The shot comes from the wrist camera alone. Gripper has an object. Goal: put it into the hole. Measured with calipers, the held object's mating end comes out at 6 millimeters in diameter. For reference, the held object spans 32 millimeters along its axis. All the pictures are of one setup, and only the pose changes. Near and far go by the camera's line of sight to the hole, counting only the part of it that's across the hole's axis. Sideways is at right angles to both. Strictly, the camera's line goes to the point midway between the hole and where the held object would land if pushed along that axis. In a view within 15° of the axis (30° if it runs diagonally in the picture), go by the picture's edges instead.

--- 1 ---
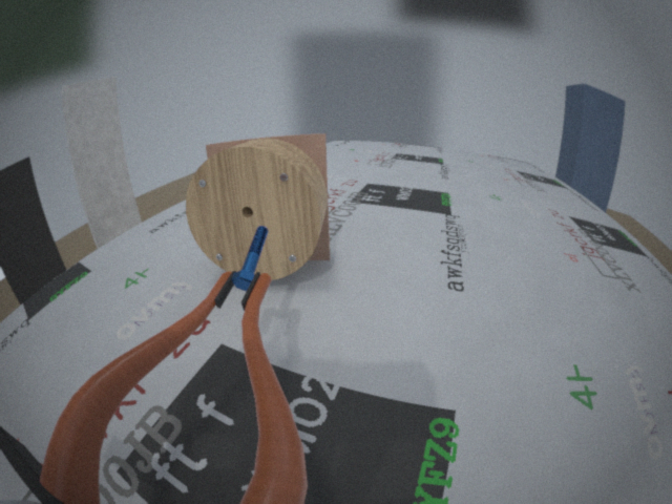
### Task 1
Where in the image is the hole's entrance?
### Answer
(247, 212)

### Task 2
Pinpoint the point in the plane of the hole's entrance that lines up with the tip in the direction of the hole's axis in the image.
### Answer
(274, 212)

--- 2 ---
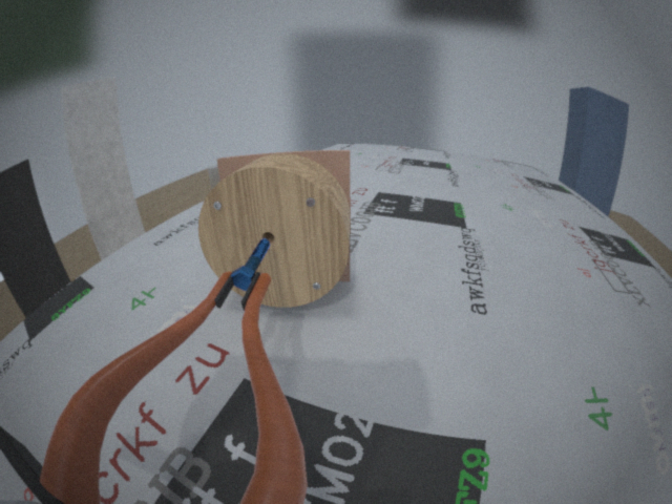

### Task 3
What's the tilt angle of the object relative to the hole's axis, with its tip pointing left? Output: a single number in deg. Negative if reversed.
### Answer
0

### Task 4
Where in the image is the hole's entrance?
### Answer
(268, 237)

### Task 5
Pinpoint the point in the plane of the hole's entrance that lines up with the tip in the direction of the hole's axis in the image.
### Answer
(268, 237)

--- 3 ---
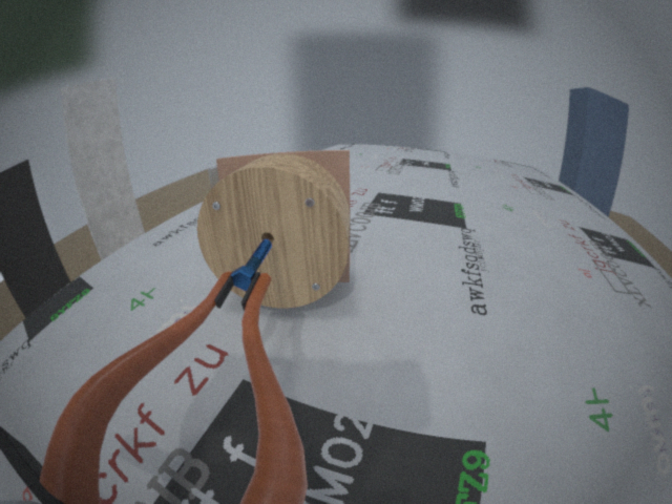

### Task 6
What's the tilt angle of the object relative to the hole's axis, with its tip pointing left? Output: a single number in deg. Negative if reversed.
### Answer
-2

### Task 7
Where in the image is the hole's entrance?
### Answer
(267, 238)

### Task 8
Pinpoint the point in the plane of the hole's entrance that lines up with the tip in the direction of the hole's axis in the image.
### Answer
(269, 239)
